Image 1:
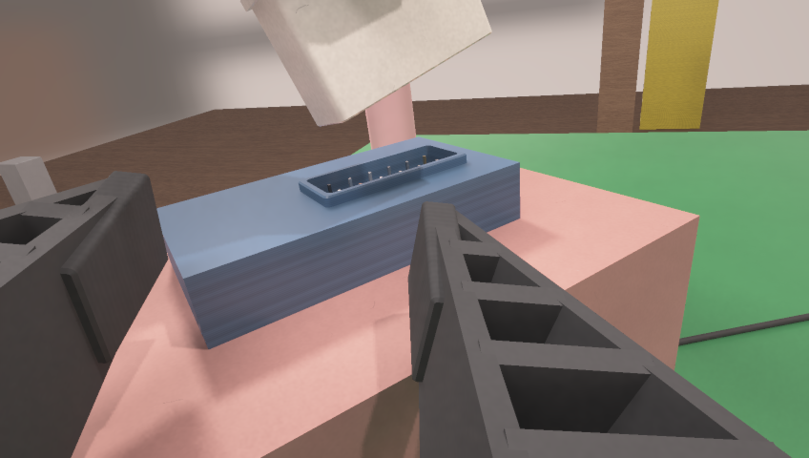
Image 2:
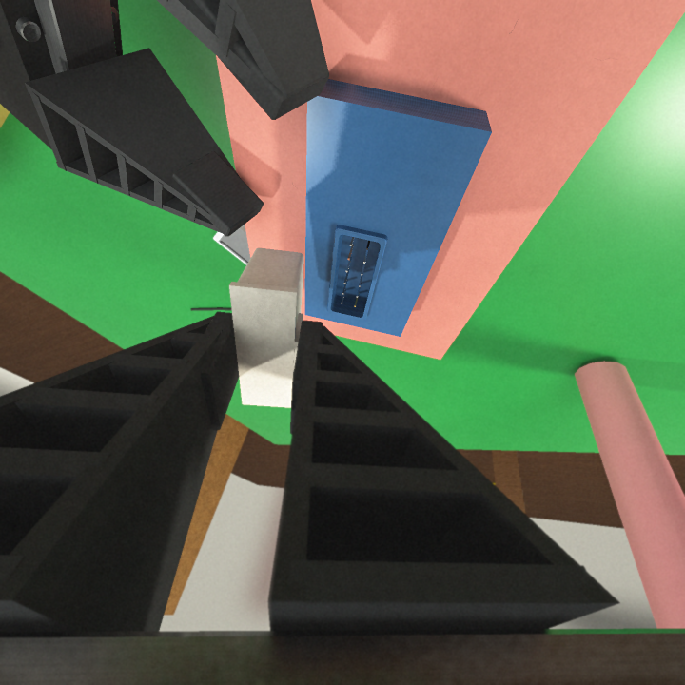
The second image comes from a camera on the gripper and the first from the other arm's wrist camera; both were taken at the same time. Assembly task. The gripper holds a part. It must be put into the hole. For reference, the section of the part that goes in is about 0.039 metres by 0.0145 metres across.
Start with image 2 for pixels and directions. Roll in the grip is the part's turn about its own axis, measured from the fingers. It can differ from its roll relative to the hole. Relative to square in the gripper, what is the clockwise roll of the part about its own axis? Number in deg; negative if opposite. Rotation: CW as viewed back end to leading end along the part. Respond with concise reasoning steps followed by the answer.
Across its leading end, its midline runs from (257, 303) to (301, 308)
Square in the fingers, that would run from (257, 303) to (301, 308)
So it's rolled about 0°
Answer: 0
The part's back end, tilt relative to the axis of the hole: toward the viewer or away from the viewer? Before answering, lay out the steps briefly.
If it were straight, the part would be seen about 51° from end-on
It's seen about 33° from end-on
Its back end leans 51 - 33 = 18° toward the viewer, so its leading end points away from the viewer
Answer: Toward
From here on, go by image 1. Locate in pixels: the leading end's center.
(406, 79)
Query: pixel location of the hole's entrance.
(384, 166)
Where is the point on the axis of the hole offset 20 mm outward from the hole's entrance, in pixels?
(373, 88)
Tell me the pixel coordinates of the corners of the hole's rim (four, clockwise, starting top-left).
(304, 180), (428, 144), (459, 153), (328, 193)
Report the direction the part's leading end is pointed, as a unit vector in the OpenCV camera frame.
[0.44, 0.82, 0.38]
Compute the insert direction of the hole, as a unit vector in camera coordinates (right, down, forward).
[0.11, 0.90, 0.42]
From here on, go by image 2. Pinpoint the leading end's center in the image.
(279, 306)
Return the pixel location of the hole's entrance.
(352, 281)
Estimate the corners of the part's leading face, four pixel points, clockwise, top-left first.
(254, 246), (304, 252), (298, 352), (259, 348)
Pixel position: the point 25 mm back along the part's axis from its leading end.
(266, 354)
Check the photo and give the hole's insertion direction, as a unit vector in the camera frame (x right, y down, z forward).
[0.20, -0.78, 0.59]
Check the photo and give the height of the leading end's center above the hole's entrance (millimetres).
23.9 mm
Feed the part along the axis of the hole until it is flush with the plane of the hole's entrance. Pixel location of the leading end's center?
(299, 262)
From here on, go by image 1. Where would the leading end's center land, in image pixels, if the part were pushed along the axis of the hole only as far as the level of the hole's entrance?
(417, 189)
